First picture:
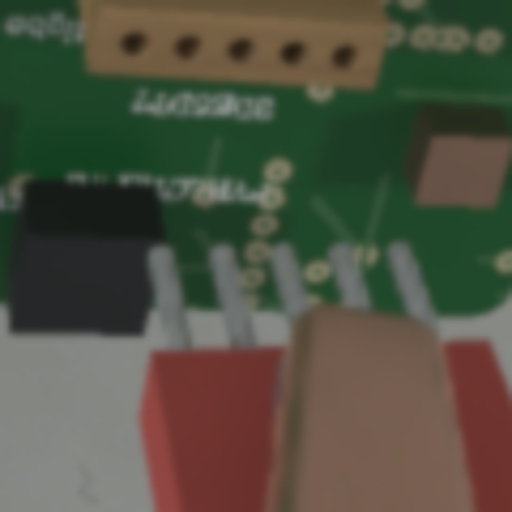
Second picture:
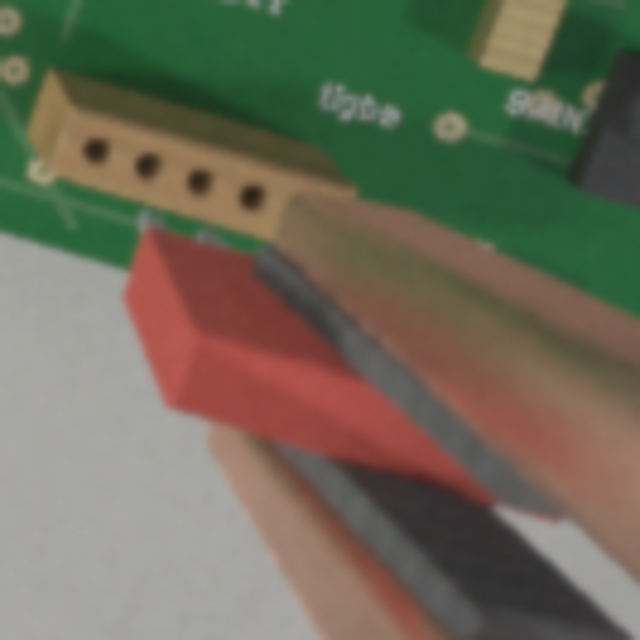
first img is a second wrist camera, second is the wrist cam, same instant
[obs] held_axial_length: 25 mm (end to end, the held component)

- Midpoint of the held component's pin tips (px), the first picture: x=281, y=253
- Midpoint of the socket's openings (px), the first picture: x=241, y=52
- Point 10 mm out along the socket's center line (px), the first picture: x=265, y=155
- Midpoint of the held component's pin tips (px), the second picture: x=269, y=254
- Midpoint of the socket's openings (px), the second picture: x=201, y=182
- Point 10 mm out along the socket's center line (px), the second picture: x=235, y=231
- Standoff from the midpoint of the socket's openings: 17 mm
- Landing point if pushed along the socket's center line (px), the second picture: x=206, y=168
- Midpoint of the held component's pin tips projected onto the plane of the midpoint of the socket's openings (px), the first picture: x=238, y=66
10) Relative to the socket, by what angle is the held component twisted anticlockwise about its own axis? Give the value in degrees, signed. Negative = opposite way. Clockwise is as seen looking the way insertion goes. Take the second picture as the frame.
2
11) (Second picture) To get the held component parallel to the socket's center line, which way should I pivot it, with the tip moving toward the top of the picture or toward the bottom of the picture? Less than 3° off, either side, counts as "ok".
ok
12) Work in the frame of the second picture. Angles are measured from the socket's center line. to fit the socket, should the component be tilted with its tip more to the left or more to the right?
left
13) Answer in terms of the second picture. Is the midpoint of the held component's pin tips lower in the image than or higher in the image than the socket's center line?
Higher
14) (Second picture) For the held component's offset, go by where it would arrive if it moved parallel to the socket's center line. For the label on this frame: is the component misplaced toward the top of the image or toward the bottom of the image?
Top
